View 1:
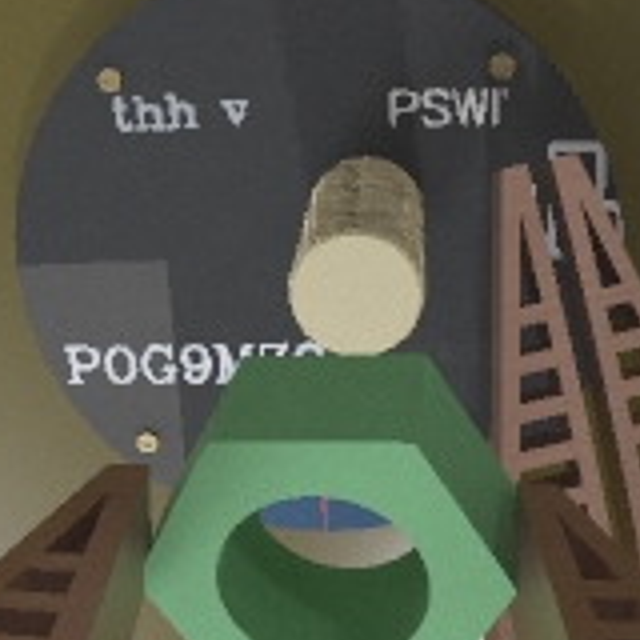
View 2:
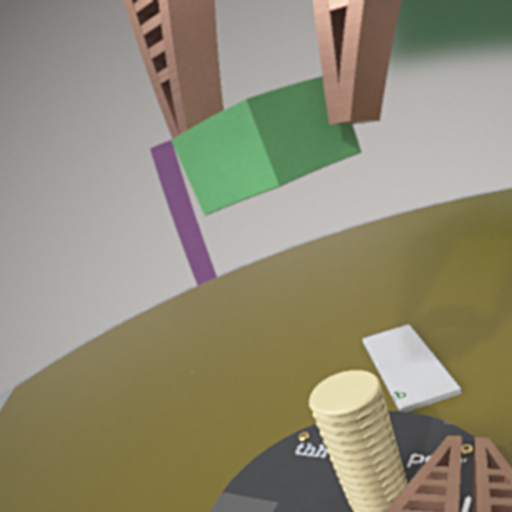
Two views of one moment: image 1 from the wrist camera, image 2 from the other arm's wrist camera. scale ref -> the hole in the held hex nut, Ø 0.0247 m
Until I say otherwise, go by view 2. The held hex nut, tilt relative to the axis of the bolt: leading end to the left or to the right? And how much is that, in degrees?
Right, 6°
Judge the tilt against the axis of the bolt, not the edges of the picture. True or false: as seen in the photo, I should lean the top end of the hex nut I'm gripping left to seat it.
False
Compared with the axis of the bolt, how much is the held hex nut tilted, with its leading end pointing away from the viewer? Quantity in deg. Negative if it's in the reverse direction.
2
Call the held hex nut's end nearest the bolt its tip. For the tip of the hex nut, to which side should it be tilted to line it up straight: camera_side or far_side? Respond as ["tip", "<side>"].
["tip", "camera_side"]
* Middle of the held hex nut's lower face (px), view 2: [282, 177]
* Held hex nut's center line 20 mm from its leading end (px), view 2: [255, 107]
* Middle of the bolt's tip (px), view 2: [343, 389]
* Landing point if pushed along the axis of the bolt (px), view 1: [365, 302]
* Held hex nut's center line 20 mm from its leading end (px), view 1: [322, 584]
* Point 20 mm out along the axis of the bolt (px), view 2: [326, 334]
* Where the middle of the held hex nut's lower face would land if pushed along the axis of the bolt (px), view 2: [346, 392]
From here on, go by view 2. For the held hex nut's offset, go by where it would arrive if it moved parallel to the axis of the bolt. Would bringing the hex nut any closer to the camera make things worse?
Yes
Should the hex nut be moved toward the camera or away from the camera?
away from the camera
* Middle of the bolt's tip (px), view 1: [356, 295]
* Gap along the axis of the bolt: 67.0 mm
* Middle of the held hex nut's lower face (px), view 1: [344, 489]
